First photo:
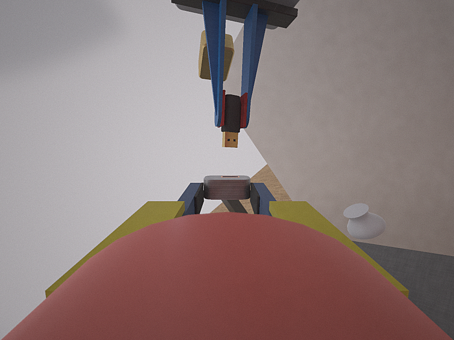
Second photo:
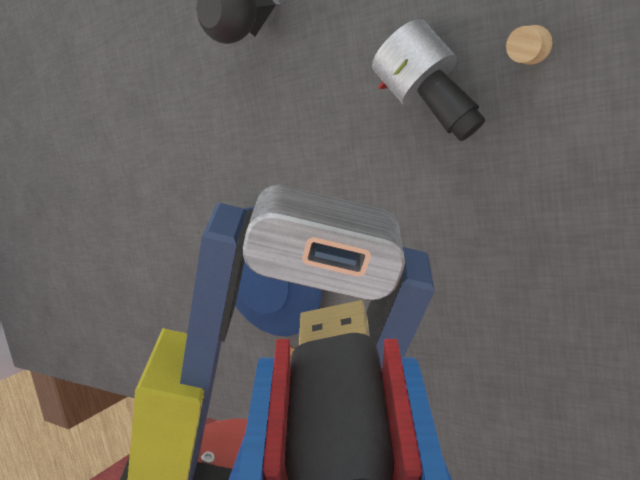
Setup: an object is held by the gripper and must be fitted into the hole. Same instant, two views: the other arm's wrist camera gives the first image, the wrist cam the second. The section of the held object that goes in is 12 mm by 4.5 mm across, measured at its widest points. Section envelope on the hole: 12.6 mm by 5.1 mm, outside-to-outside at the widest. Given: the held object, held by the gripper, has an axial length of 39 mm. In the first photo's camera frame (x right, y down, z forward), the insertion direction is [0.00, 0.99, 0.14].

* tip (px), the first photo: (229, 147)
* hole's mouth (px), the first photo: (230, 176)
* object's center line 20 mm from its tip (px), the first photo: (230, 121)
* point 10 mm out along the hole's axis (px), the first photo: (230, 164)
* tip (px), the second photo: (333, 315)
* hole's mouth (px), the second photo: (336, 257)
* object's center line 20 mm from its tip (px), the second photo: (336, 391)
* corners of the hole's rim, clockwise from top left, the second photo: (312, 241), (366, 254), (360, 272), (306, 260)
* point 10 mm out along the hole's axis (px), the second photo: (335, 282)
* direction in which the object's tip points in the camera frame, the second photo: [0.00, -0.48, 0.88]
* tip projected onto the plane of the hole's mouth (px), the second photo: (336, 251)
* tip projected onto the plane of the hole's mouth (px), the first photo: (229, 176)
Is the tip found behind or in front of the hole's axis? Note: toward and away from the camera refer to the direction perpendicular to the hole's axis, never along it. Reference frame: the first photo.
behind
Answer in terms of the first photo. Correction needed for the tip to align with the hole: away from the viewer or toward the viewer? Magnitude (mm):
toward, 1.5 mm
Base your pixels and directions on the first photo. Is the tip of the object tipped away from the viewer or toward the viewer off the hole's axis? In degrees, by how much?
toward, 2°
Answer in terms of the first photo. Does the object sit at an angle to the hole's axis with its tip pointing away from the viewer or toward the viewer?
toward
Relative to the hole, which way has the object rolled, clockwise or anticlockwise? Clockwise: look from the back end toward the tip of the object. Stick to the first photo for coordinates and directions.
anticlockwise
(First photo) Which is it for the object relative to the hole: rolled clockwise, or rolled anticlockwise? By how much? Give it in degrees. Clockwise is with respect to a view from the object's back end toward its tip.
anticlockwise, 29°
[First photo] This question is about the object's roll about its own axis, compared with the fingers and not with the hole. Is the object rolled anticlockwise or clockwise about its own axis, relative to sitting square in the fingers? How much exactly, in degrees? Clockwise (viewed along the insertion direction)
anticlockwise, 15°
